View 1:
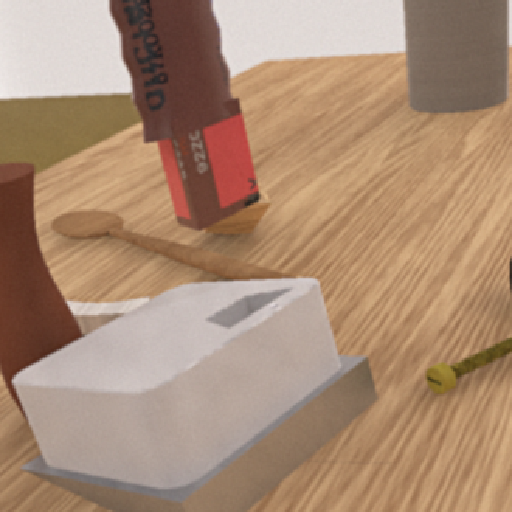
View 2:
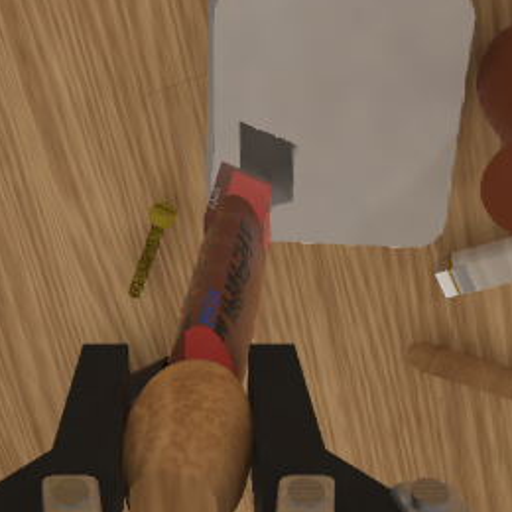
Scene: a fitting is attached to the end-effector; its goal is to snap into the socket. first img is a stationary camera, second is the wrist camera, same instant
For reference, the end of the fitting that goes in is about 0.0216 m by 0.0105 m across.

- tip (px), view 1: (214, 216)
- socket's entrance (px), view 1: (243, 307)
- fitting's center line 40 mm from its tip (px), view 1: (170, 31)
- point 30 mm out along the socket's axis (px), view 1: (207, 187)
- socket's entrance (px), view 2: (265, 172)
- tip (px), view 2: (246, 206)
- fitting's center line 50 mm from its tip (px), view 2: (210, 357)
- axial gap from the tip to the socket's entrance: 24.2 mm
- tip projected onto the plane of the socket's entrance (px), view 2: (249, 155)
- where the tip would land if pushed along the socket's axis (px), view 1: (243, 313)

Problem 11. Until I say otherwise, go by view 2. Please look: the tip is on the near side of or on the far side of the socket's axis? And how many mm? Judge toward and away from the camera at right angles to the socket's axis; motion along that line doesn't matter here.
near side, 4.3 mm

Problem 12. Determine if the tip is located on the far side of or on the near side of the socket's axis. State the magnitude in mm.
near side, 4.3 mm

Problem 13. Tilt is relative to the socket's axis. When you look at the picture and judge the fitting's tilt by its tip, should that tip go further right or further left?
The tip should go further left.

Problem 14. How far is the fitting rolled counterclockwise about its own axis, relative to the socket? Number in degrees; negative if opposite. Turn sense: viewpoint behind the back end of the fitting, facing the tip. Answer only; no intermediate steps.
0

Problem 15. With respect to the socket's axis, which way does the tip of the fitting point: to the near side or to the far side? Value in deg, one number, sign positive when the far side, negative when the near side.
0

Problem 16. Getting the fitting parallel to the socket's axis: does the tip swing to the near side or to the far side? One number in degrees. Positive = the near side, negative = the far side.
0
